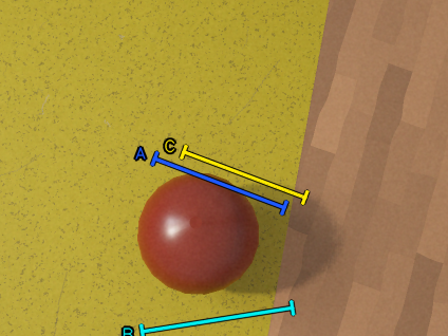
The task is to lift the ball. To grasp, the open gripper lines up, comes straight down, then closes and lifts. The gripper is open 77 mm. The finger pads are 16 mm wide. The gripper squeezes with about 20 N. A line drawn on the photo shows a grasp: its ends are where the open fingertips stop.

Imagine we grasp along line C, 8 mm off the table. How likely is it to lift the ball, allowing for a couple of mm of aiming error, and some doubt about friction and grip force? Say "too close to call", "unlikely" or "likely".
unlikely
